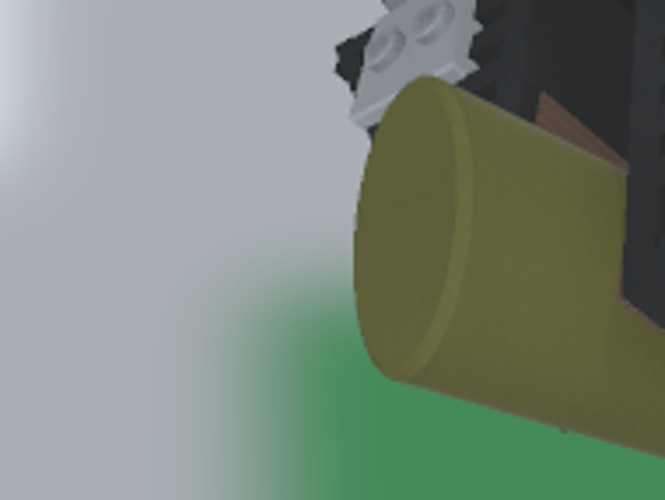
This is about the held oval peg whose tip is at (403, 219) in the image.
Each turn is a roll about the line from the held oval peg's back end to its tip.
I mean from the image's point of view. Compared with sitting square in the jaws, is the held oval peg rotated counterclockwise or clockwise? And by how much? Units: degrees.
7° clockwise
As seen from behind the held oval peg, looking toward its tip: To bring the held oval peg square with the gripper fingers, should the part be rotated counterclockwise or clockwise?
Clockwise
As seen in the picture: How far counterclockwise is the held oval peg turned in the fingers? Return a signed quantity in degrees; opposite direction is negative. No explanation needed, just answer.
-7
